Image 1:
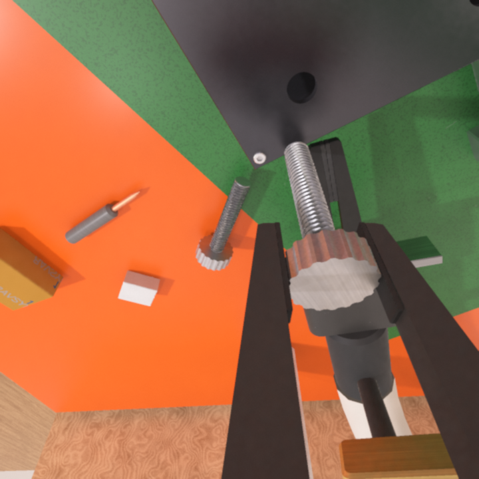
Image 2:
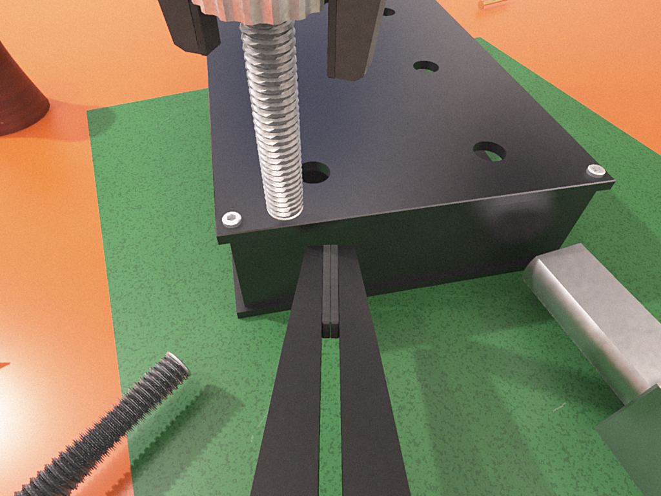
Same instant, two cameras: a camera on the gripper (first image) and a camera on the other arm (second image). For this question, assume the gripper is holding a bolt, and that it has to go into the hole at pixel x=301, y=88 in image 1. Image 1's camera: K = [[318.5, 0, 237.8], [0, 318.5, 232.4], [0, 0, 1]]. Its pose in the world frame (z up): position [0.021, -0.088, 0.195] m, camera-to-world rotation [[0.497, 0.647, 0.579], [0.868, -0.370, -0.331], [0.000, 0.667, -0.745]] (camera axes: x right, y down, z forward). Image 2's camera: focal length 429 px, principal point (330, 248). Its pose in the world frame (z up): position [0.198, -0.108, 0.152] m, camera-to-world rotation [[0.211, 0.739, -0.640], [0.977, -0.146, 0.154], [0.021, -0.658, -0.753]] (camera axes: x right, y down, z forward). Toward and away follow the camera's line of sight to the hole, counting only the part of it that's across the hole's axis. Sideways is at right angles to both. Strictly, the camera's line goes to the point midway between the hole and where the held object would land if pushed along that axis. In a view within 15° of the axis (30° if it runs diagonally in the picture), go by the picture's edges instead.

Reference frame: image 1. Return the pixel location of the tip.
(296, 152)
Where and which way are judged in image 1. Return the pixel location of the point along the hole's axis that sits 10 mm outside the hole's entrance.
(305, 96)
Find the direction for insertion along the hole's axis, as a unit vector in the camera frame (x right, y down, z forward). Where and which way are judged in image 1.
[0.00, -0.67, 0.74]
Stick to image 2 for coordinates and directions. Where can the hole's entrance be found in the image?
(312, 172)
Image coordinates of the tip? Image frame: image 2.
(285, 207)
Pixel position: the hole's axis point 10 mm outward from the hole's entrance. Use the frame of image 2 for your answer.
(312, 150)
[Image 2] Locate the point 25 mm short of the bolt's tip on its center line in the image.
(279, 146)
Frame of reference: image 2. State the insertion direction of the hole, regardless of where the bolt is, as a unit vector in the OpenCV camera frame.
[-0.02, 0.66, 0.75]
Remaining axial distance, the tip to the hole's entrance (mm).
6.2 mm
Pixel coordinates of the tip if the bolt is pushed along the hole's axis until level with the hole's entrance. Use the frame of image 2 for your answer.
(286, 221)
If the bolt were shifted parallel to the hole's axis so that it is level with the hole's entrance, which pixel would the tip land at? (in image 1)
(294, 146)
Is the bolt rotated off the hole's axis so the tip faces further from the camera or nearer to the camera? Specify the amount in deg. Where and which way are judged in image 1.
5° nearer
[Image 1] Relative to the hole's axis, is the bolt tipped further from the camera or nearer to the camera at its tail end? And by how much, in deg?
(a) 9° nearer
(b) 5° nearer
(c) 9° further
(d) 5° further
d
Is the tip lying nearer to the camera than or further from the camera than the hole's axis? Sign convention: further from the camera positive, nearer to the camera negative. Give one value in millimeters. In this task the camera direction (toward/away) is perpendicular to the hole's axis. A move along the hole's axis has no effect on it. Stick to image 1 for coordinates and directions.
24.4
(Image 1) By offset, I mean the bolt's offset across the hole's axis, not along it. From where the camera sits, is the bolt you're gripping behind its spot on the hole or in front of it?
Behind
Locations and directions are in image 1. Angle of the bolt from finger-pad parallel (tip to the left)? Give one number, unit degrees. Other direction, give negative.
1
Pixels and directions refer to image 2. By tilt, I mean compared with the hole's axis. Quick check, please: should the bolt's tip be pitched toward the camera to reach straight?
Yes
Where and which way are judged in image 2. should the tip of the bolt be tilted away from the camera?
no
